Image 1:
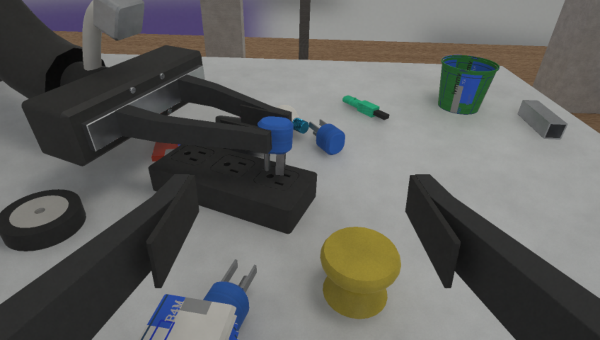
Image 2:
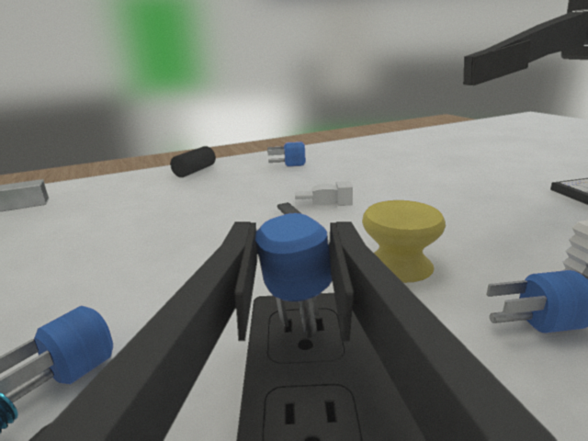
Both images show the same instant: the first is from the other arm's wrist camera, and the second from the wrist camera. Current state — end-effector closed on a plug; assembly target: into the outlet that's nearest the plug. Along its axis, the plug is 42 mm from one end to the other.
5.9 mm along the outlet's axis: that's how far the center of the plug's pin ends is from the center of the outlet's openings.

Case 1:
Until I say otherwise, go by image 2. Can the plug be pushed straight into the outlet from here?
Not yet. Tilt the plug's back end 5° right, pivoting on its bottom. Roll it 20° clockwise, as seen from its back end. Shift the plug 2 mm to the far side. Then push it straight in.
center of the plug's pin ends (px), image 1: [274, 170]
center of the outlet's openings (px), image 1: [276, 177]
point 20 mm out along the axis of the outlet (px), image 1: [276, 156]
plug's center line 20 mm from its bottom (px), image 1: [274, 147]
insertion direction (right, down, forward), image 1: [-0.03, 0.84, 0.54]
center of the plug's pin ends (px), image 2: [304, 325]
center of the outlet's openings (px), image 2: [304, 333]
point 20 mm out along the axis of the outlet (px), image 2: [303, 290]
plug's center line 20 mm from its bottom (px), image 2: [297, 281]
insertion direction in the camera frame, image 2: [0.04, 0.91, 0.40]
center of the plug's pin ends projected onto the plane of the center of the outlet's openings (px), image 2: [304, 337]
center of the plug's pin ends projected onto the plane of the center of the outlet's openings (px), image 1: [274, 176]
